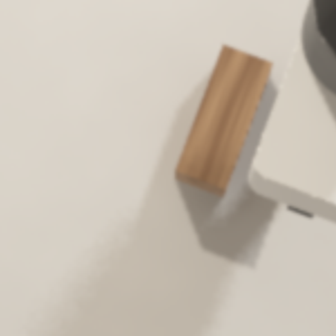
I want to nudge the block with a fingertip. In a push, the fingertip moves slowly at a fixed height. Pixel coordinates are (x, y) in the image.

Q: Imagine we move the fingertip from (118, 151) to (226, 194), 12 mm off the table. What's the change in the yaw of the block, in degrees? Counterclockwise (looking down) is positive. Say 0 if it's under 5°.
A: 42
